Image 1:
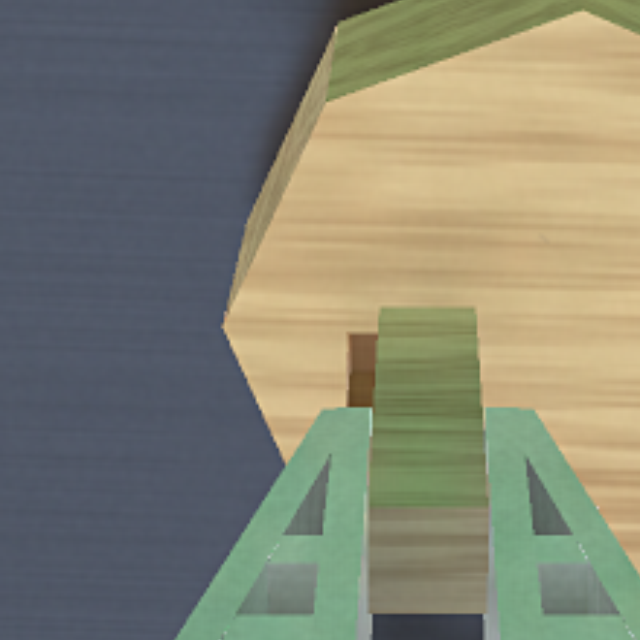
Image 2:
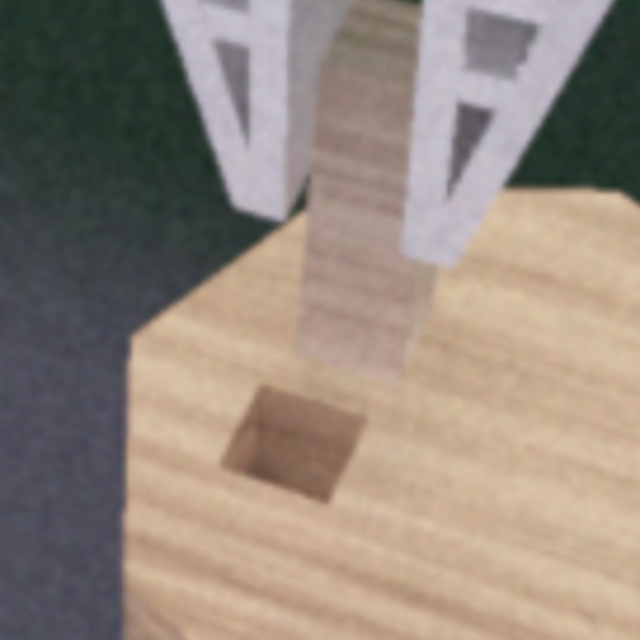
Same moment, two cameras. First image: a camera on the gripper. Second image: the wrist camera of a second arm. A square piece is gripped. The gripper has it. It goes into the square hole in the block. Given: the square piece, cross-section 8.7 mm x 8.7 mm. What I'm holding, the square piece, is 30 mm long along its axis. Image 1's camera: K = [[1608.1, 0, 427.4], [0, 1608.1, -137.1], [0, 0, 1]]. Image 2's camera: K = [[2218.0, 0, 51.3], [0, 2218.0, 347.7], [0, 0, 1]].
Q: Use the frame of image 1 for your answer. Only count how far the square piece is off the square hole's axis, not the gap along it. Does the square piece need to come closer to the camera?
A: No.
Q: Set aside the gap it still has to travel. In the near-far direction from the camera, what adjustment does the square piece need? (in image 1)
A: Move it farther from the camera.
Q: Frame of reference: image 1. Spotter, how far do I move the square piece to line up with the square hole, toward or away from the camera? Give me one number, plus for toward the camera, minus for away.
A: -7 mm
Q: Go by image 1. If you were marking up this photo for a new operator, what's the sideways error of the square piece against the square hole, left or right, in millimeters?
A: Right, 3 mm
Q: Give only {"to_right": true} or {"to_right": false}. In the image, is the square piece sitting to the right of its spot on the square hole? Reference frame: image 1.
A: {"to_right": true}
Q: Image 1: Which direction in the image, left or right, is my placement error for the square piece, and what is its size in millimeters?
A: Right, 3 mm
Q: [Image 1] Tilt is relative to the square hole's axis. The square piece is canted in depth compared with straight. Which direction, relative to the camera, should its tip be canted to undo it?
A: Toward the camera
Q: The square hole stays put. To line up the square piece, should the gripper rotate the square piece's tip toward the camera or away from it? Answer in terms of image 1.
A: Rotate the tip 2° toward the camera.
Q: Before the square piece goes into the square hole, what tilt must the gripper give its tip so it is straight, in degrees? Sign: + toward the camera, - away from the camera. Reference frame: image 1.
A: +2°
